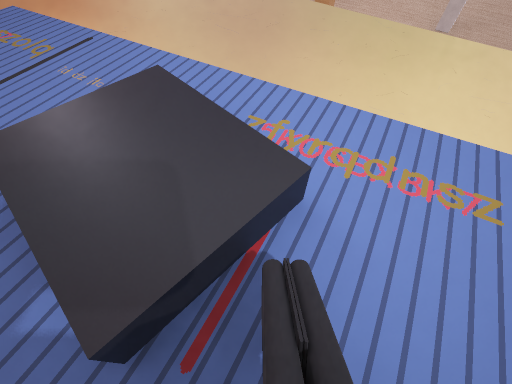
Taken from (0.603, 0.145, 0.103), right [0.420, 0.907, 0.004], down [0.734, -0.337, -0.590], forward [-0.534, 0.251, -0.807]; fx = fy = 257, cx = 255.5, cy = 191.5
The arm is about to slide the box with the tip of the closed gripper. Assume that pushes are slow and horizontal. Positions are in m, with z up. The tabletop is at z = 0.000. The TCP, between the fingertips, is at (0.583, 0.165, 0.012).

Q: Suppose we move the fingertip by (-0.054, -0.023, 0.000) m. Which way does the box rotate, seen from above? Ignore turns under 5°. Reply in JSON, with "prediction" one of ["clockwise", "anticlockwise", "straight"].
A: {"prediction": "straight"}
